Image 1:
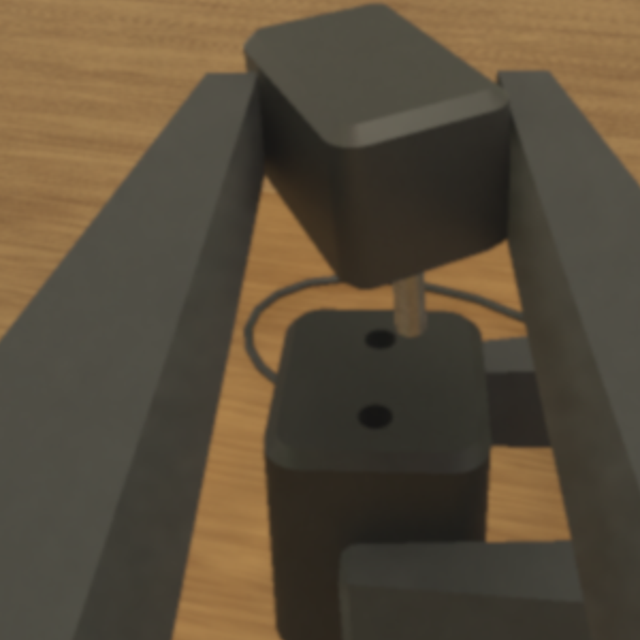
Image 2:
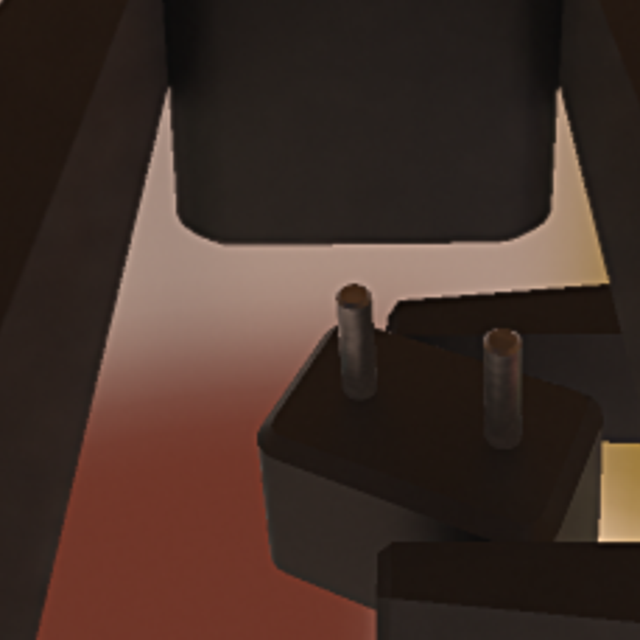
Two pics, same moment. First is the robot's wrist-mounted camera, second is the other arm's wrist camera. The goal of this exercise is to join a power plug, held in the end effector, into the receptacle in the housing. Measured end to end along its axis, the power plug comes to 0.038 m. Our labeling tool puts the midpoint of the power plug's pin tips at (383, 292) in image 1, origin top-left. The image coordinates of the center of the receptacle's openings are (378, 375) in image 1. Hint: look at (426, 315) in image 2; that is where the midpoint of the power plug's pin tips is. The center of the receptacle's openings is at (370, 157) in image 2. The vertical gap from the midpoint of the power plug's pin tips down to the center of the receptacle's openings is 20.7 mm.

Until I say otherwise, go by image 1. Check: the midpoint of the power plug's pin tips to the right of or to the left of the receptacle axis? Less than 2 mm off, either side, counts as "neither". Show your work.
Tip at (383, 292), receptacle at (378, 375)
Gap along the axis ≈ 20.7 mm
Pushed straight in, it lands at (383, 403)
Its miss has a component of 5.5 px to the right
Scale that way ≈ 6.26 px/mm
Offset = 5.5 / 6.26 = 0.9 mm
Answer: neither
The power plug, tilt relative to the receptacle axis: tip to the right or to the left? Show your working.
Tip at (383, 292)
30 mm back along its center line: (369, 112)
If it were straight, that would be at (382, 108)
The difference has a component of 12.6 px to the left
At about 7.38 px/mm, that's 12.6 / 7.38 = 1.7 mm
Its back end leans asin(1.7 / 30) = 3° that way, so its tip points to the right
Answer: Right
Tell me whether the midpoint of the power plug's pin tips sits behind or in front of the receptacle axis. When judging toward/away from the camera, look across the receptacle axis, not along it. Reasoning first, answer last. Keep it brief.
Image 1: tip at (383, 292), receptacle at (378, 375)
Image 2: tip at (426, 315), receptacle at (370, 157)
Let g be the gap along the axis, d the offset away from image 1's camera, and s the offset to the right in image 1
s ≈ 0.9 mm
In image 1 it looks 11.8 mm out along the axis: 0.77 g + 0.64 d = 11.8
In image 2 it looks 6.4 mm across the axis (right is positive): -1.0 d - 0.04 s = 6.4
Solving: g = 20.7 mm, d = -6.4 mm
Answer: In front
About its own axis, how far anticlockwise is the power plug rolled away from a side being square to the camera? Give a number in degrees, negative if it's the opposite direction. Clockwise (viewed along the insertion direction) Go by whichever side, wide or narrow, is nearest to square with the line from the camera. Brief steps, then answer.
Across its tip, its midline runs from (370, 296) to (395, 288)
Square to the camera, that would run from (369, 293) to (397, 291)
So it's rolled about 22° anticlockwise
Answer: 22
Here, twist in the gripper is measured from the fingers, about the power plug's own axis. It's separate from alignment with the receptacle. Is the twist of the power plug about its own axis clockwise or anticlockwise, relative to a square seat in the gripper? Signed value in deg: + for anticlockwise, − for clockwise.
24
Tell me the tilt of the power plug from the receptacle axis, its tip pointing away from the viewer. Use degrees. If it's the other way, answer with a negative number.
3
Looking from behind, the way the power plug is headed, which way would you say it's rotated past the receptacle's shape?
Counterclockwise.
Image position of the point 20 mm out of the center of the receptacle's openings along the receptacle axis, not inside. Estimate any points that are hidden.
(377, 272)
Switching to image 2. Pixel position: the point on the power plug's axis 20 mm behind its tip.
(431, 442)
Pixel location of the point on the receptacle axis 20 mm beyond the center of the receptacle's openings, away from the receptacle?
(370, 304)
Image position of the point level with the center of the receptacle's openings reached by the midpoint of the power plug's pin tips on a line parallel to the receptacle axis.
(428, 162)
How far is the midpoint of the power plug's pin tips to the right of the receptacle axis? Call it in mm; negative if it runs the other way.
6.5
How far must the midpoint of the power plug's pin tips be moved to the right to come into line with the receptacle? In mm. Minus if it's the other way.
-6.5
